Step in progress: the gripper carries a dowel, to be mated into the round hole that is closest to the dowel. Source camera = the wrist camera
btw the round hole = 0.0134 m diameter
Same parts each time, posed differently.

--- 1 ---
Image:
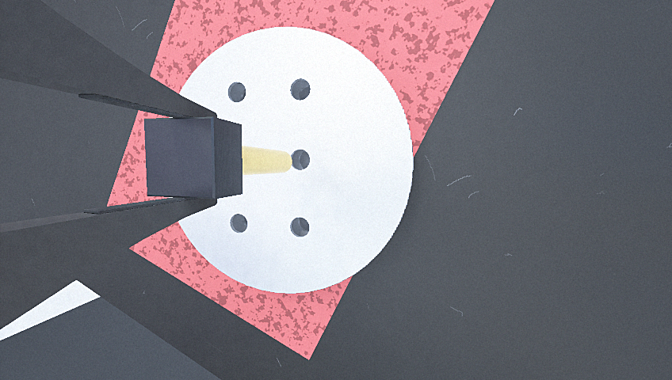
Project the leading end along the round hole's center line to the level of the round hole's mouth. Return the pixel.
(300,162)

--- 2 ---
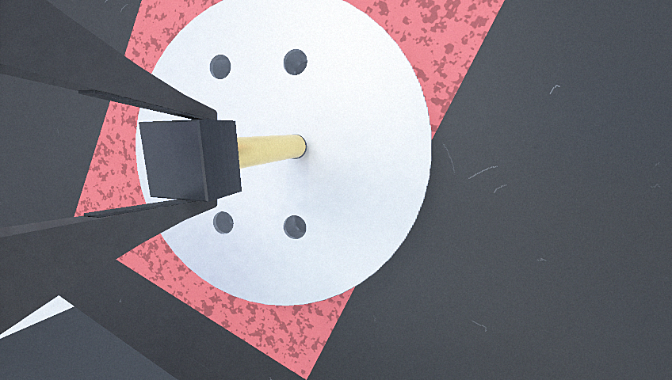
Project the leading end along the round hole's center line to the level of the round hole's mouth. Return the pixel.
(298,146)

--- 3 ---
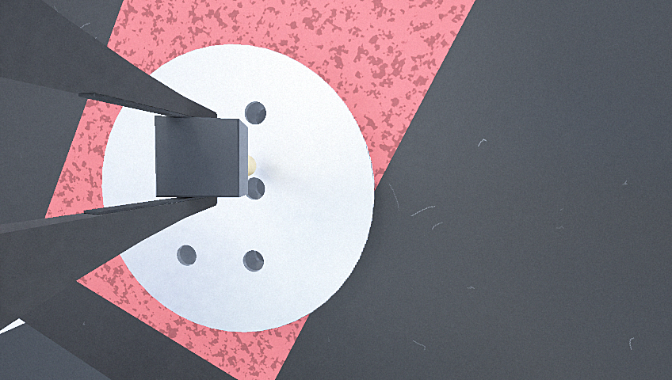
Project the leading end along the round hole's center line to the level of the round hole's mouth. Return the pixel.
(255,165)

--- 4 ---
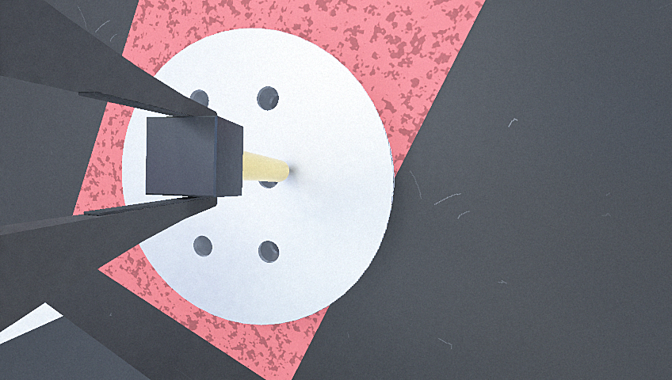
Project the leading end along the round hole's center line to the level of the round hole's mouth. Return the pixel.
(284,170)

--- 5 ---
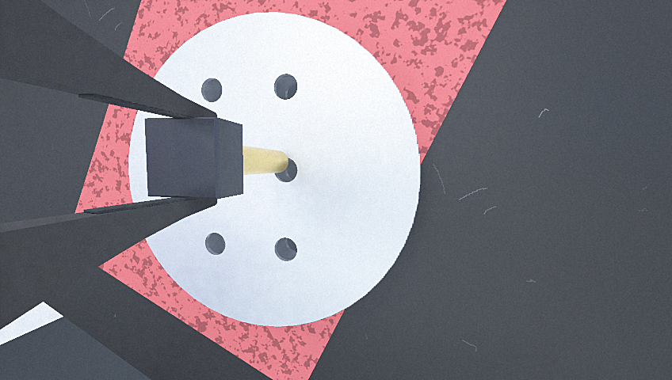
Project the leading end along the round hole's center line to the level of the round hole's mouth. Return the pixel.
(279,161)

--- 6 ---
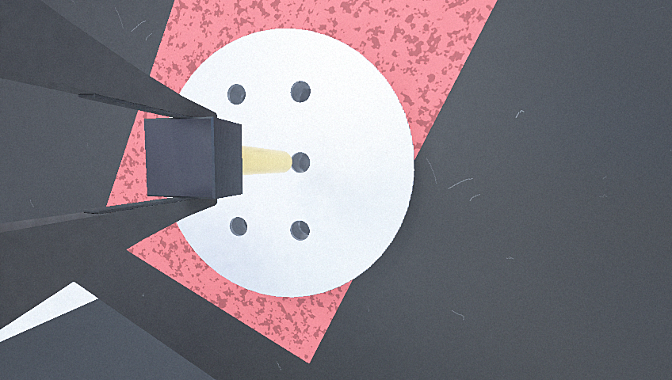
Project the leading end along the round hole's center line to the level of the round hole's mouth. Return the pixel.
(300,162)

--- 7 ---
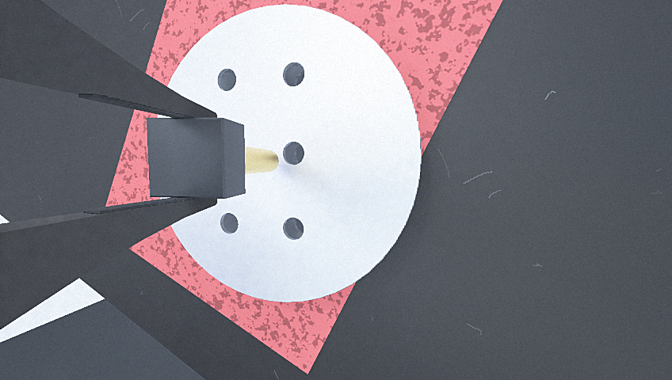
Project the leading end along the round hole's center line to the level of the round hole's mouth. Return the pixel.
(279,161)
